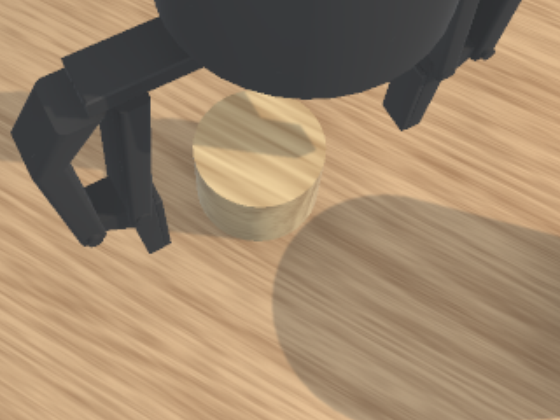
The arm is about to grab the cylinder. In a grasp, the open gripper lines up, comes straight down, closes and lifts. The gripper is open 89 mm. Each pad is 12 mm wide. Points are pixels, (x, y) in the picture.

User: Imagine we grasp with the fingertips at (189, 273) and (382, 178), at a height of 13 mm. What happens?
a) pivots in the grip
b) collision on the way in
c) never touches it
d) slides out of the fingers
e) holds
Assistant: d
